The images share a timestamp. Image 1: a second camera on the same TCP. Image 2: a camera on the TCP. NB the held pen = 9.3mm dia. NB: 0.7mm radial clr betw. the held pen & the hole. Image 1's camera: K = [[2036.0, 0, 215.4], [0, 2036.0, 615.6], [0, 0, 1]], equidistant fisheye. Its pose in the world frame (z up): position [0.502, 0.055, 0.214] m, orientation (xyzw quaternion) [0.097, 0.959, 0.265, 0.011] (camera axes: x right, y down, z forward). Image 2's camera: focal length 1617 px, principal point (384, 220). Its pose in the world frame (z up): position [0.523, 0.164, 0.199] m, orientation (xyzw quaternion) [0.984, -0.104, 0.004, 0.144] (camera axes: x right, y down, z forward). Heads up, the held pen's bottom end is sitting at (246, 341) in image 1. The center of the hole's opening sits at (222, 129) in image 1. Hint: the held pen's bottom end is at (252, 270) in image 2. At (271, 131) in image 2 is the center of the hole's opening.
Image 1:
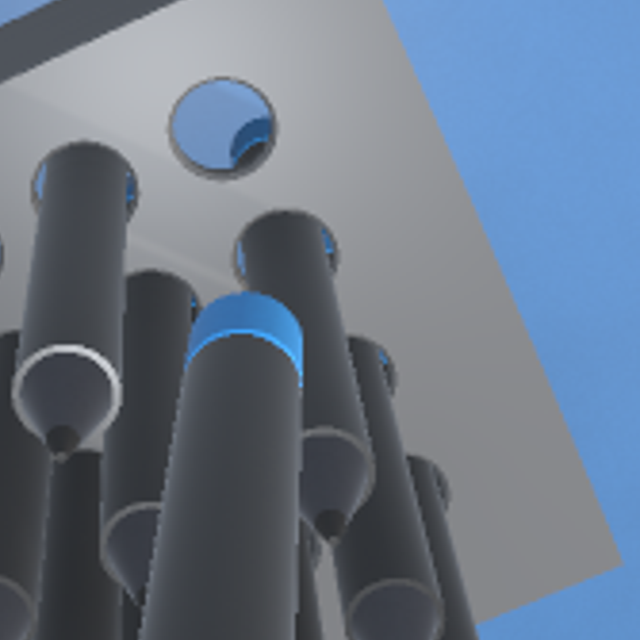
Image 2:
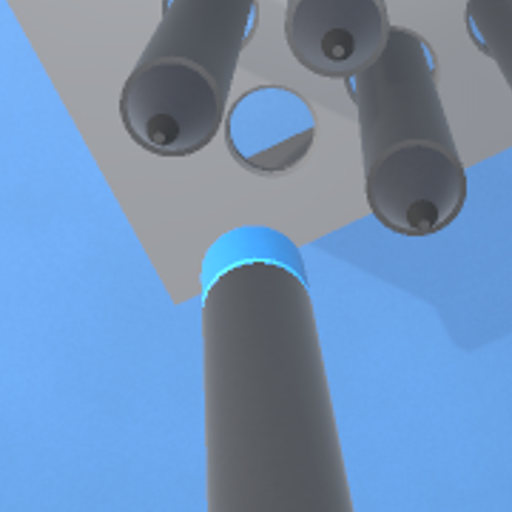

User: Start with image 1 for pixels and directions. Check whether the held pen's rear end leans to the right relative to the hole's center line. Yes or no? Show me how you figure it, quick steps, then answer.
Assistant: Leading end at (246, 341)
30 mm back along its center line: (231, 496)
If it were straight, that would be at (265, 511)
The difference has a component of 32.0 px to the left
At about 14.57 px/mm, that's 32.0 / 14.57 = 2.2 mm
Its rear end leans asin(2.2 / 30) = 4° that way, so its leading end points to the right
So: no
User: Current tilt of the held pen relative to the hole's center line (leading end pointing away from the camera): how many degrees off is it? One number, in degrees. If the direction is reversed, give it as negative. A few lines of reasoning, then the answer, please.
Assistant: If it were straight, the held pen would be seen about 23° from end-on
It's seen about 21° from end-on
Its rear end leans 23 - 21 = 2° nearer to the camera, so its leading end points further from the camera
So: 2
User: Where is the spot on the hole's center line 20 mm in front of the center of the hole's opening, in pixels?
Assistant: (229, 188)
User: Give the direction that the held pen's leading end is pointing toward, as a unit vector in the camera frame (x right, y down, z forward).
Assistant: [0.05, -0.48, 0.88]
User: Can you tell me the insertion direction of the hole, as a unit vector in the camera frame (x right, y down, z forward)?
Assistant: [-0.03, -0.51, 0.86]
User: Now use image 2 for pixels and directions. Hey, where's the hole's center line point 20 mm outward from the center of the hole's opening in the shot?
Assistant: (266, 172)
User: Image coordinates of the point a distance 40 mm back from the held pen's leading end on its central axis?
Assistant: (276, 476)
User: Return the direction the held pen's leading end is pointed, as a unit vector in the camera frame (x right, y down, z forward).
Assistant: [-0.12, -0.32, 0.94]
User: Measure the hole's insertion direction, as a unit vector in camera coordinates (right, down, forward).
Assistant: [-0.04, -0.28, 0.96]
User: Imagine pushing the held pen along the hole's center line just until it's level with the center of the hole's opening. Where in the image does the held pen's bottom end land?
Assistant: (271, 126)
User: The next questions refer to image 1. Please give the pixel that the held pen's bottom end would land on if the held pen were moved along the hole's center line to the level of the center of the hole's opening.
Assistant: (223, 135)
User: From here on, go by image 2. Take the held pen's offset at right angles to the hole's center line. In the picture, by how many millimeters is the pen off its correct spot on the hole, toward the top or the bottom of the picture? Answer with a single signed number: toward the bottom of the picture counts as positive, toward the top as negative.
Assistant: -0.6 mm
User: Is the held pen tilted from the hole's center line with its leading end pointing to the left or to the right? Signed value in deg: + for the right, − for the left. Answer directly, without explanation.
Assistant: -4
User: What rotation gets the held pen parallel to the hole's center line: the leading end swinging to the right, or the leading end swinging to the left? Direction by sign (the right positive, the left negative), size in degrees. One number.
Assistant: 4
